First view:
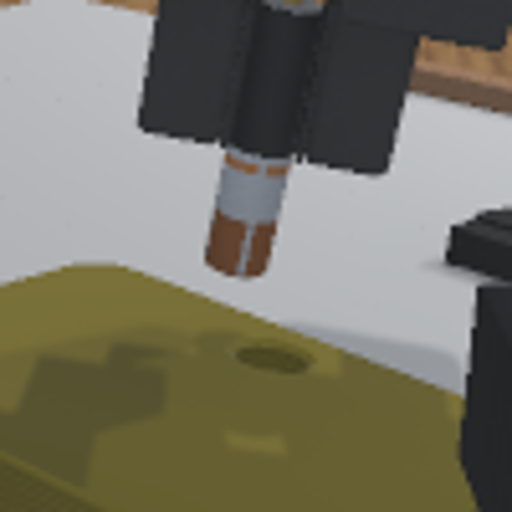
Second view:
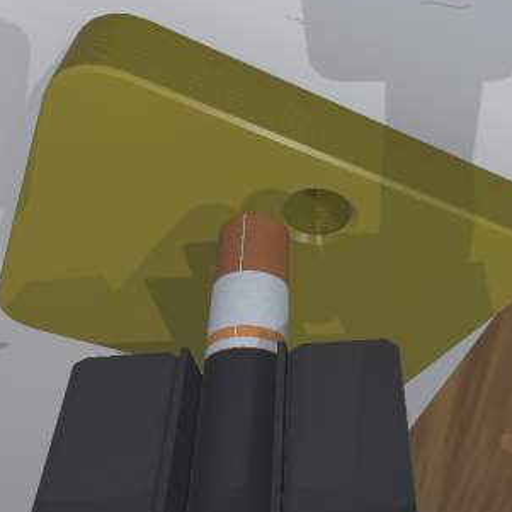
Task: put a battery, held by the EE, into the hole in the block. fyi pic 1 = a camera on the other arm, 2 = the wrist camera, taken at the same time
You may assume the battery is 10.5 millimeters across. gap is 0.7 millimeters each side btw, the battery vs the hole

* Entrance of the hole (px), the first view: (272, 354)
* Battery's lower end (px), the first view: (234, 265)
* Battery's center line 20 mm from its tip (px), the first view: (259, 150)
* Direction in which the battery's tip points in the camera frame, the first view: [-0.16, 0.89, 0.43]
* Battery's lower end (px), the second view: (254, 233)
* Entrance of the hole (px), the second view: (316, 217)
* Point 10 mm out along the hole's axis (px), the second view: (314, 264)
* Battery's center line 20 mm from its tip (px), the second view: (246, 359)
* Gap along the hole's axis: 0.0108 m
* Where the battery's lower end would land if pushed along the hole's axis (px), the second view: (261, 183)
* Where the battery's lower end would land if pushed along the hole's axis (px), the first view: (224, 327)

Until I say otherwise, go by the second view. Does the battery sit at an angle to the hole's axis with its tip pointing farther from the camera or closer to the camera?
Closer

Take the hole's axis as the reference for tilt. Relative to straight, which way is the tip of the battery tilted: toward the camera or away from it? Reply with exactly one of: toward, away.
toward

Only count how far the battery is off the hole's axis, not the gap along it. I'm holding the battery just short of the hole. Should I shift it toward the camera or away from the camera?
I should shift it away from the camera.

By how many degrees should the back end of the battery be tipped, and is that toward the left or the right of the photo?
3°, toward the left.

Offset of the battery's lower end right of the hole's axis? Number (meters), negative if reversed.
-0.0096

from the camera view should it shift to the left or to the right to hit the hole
to the right
